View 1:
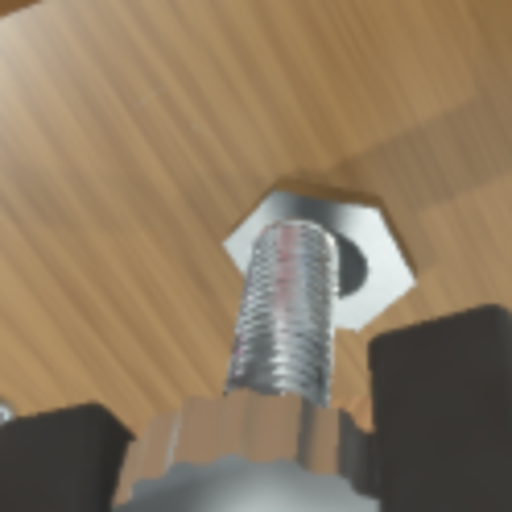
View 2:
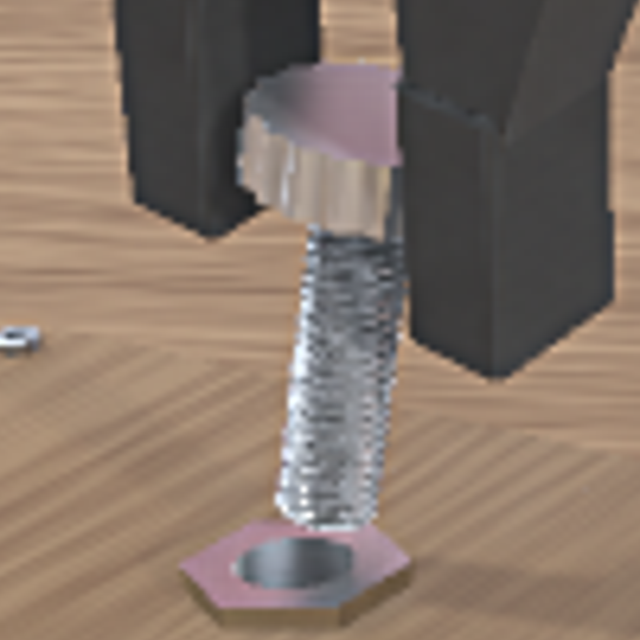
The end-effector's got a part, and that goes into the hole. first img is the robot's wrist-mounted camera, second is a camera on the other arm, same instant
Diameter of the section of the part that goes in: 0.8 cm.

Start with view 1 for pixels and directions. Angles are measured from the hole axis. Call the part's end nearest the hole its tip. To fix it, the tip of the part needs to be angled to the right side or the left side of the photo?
It needs to be angled to the right side.
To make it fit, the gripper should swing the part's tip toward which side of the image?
Right
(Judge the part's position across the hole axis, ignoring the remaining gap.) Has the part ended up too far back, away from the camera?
No
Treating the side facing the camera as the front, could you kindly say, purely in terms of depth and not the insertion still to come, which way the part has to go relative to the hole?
Toward the back
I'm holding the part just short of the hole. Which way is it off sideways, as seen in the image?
Left.
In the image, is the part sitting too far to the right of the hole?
No
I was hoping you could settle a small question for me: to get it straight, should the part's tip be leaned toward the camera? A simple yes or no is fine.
Yes
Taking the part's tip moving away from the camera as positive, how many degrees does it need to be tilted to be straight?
-10°
